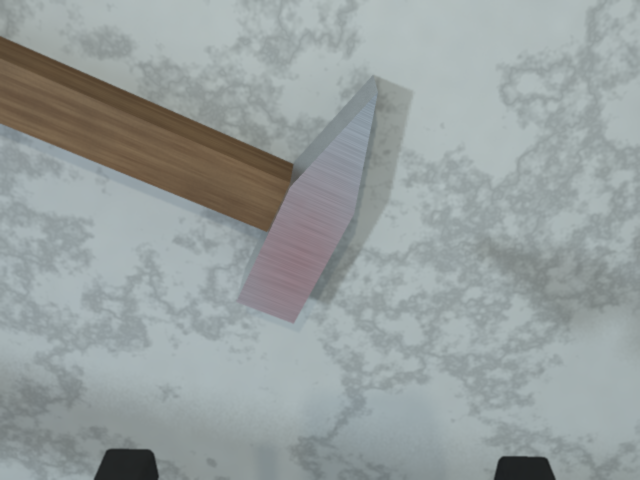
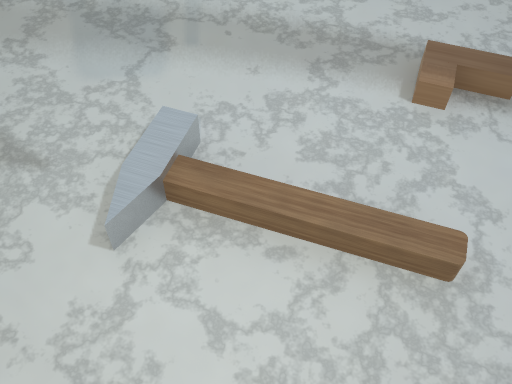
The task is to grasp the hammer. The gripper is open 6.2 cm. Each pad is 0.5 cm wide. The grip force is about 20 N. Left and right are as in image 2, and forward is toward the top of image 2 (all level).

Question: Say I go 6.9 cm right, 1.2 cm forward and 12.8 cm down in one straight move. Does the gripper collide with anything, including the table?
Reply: No.
